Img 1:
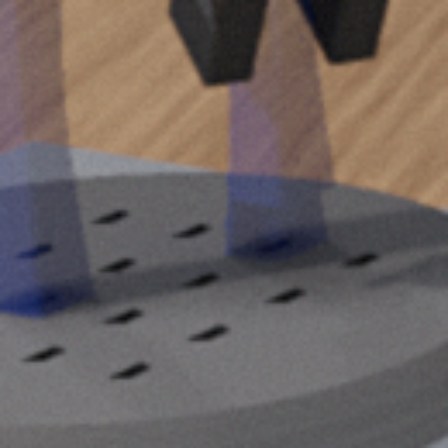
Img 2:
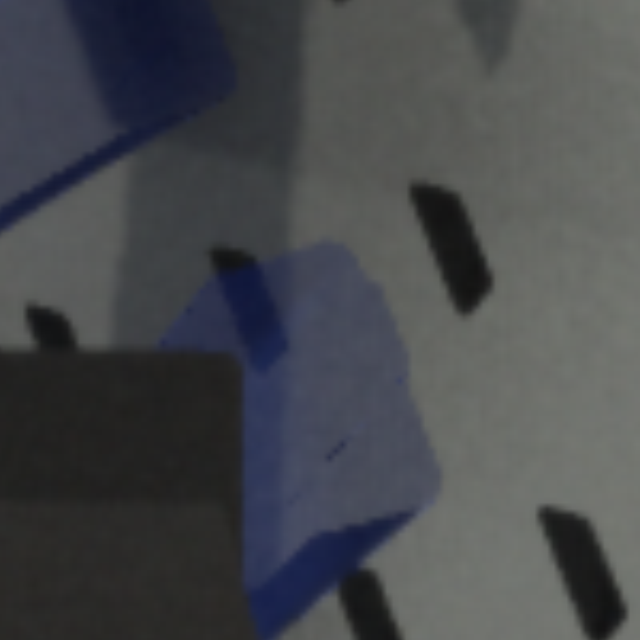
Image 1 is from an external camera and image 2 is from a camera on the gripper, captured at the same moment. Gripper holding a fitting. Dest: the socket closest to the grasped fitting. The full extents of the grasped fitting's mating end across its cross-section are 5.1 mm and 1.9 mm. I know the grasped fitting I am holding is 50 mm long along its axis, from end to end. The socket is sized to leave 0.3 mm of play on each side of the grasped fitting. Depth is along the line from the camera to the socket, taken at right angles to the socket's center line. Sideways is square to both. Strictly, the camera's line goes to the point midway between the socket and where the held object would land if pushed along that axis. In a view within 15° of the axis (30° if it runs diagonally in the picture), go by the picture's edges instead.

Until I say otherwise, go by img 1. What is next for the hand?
It's lined up and straight, so push it straight in.
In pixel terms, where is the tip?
(284, 233)
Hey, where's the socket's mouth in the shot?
(287, 296)
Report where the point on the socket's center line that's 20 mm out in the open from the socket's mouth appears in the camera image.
(277, 115)
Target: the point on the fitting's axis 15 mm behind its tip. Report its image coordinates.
(277, 97)
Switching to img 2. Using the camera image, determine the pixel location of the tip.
(378, 327)
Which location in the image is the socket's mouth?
(454, 244)
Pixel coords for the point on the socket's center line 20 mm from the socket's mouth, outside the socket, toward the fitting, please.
(203, 501)
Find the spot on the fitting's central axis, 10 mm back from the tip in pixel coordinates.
(250, 459)
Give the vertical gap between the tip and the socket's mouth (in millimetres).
7.1 mm
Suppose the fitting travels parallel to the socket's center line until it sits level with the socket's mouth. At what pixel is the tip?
(457, 245)
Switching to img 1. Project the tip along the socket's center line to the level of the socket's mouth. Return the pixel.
(288, 297)
